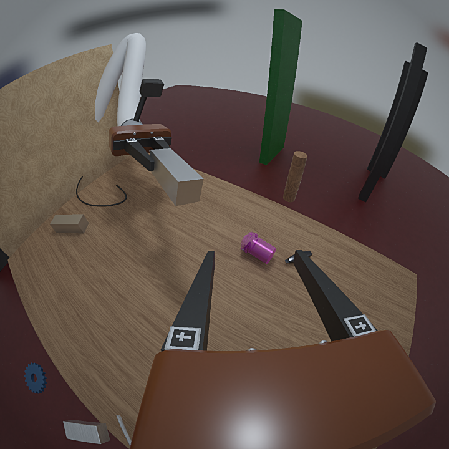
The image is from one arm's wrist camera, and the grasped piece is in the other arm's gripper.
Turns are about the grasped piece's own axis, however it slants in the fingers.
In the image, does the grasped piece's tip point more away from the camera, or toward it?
Toward
